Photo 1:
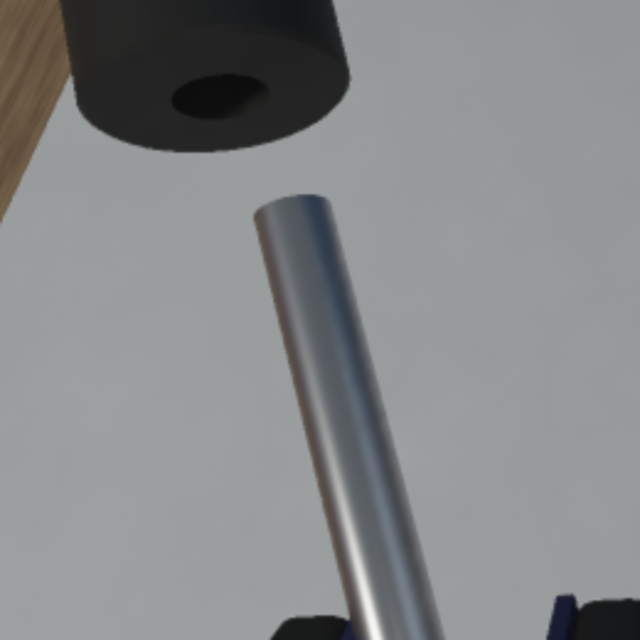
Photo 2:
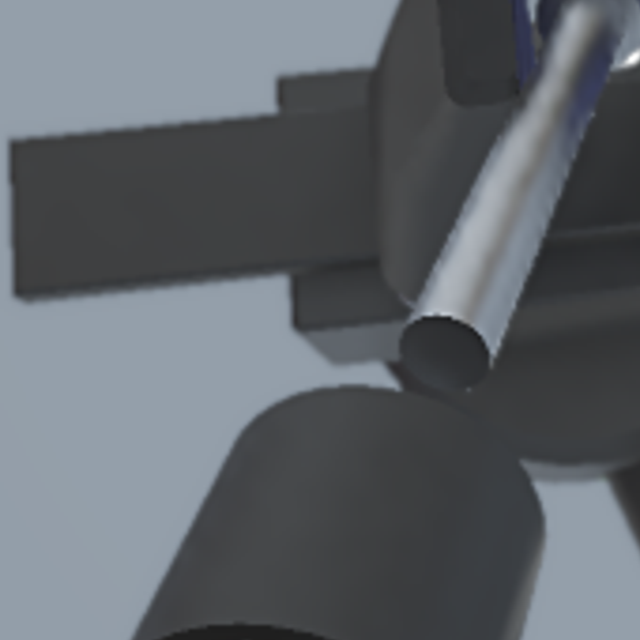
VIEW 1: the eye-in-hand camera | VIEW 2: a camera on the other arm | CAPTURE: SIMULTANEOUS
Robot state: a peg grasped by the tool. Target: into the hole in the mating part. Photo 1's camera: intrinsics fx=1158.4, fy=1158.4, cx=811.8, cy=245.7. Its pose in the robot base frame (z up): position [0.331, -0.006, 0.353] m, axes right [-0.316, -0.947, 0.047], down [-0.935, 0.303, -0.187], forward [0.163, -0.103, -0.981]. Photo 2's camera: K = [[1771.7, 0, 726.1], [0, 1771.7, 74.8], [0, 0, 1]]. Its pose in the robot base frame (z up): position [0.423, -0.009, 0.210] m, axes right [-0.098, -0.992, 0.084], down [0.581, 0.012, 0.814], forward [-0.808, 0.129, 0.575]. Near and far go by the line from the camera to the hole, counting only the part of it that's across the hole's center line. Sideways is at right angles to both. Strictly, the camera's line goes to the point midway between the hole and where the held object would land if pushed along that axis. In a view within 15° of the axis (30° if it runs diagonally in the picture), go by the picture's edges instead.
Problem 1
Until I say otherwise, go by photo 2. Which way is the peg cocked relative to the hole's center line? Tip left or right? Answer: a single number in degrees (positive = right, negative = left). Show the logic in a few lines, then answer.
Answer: Tip at (444, 353)
30 mm back along its center line: (566, 79)
If it were straight, that would be at (553, 76)
The difference has a component of 13.1 px right
At about 14.89 px/mm, that's 13.1 / 14.89 = 0.9 mm
Its rear end leans asin(0.9 / 30) = 2° that way, so its tip points left
=> -2
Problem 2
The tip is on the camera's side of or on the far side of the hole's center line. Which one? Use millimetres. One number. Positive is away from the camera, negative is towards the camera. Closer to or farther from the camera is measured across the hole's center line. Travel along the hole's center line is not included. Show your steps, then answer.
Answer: Photo 2: tip at (444, 353), hole at (386, 509)
Photo 1: tip at (292, 211), hole at (221, 97)
Let g be the gap along the axis, d the offset away from photo 2's camera, and s the offset to the right in photo 2
s ≈ -0.1 mm
In photo 2 it looks 8.4 mm out along the axis: 0.72 g - 0.7 d = 8.4
In photo 1 it looks 2.9 mm across the axis (right is positive): -0.72 d + 0.7 s = 2.9
Solving: g = 7.7 mm, d = -4.1 mm
=> -4.1
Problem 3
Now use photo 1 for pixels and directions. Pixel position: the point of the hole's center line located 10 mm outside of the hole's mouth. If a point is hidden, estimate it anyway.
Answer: (249, 232)
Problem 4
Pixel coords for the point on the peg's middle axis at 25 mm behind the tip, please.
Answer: (382, 567)
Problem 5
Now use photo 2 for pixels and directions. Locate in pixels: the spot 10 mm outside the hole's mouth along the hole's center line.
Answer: (435, 382)
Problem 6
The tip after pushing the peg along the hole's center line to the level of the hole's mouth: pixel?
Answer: (406, 450)
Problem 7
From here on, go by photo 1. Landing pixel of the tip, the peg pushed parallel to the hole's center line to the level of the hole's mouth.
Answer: (271, 113)
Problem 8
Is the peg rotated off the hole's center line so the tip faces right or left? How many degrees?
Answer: left, 1°
